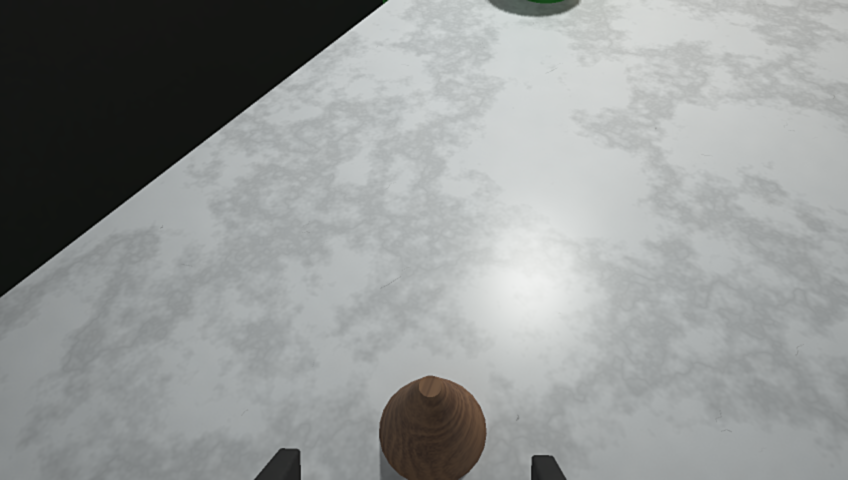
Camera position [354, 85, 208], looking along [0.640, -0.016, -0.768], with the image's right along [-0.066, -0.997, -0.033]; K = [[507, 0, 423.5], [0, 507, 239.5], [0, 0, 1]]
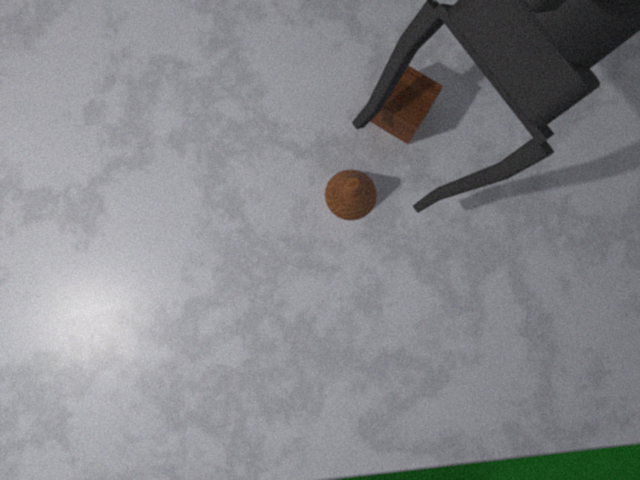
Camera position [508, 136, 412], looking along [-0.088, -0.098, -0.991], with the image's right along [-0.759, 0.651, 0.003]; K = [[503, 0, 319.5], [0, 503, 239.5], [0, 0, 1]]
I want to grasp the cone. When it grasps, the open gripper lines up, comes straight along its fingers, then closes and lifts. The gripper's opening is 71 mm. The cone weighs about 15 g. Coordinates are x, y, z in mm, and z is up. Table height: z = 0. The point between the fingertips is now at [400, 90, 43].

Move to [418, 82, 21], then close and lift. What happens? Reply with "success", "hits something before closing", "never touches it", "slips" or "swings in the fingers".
slips

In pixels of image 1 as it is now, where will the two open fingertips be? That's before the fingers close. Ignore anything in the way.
[340, 430] and [535, 435]

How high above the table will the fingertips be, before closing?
21 mm

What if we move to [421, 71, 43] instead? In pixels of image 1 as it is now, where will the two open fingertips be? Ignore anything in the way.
[363, 394] and [576, 399]

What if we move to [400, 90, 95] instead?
[251, 401] and [560, 408]

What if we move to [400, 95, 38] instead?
[288, 472] and [514, 478]

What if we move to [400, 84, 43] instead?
[323, 465] and [553, 471]

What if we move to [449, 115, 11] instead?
[269, 369] and [438, 372]

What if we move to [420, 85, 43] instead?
[323, 401] and [536, 406]
